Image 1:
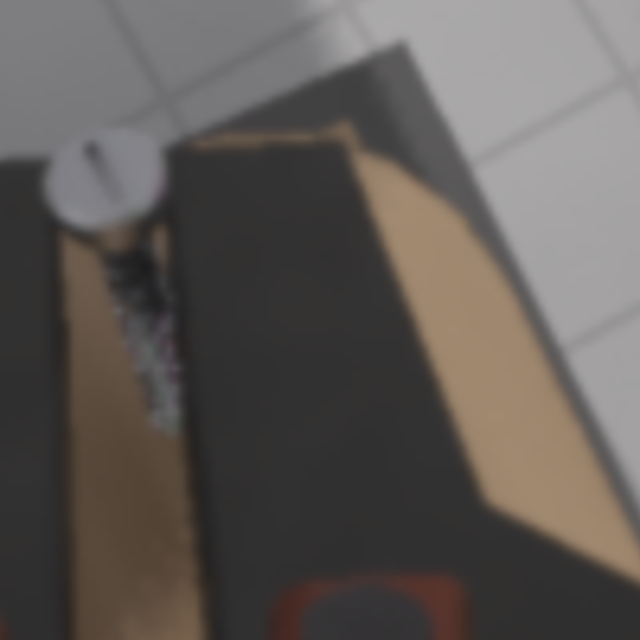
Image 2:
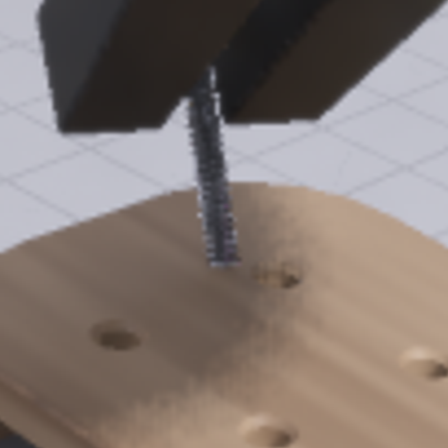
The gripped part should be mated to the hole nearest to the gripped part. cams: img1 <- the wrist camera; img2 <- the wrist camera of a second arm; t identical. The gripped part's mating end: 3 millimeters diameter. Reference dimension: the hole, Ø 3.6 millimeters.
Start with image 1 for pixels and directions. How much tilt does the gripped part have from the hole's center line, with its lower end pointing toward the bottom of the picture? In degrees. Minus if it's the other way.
19
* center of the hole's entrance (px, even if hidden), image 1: [257, 432]

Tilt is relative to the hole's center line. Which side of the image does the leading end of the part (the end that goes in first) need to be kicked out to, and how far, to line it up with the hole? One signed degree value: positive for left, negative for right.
7°
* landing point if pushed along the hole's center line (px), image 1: [176, 412]
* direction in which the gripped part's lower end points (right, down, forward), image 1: [0.14, 0.49, 0.86]
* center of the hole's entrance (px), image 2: [278, 274]
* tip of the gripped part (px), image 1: [176, 410]
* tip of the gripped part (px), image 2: [224, 265]
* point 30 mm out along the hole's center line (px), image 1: [265, 332]
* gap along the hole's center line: 0.6 mm
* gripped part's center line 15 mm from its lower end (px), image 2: [198, 82]
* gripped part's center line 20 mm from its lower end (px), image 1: [118, 220]
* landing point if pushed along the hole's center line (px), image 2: [224, 271]

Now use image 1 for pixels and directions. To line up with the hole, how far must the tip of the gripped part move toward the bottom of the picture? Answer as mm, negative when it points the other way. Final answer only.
1.2

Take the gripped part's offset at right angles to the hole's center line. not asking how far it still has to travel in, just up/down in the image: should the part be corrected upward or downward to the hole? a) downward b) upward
a
